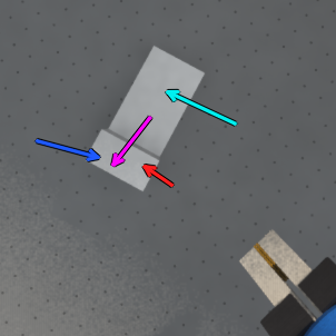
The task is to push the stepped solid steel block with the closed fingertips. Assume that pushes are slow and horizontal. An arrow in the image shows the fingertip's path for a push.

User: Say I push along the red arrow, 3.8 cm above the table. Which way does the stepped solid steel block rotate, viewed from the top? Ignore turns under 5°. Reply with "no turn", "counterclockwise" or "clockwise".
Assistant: clockwise
